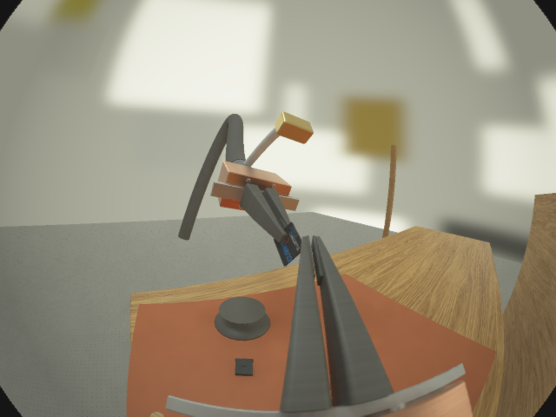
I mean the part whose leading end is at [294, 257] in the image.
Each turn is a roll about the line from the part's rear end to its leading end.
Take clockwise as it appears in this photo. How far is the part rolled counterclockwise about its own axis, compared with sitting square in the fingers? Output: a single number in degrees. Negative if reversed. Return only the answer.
-20.0
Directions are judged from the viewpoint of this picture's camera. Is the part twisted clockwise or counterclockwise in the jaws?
clockwise
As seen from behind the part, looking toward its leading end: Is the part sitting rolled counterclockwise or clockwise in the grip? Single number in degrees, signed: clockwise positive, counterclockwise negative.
-20.0
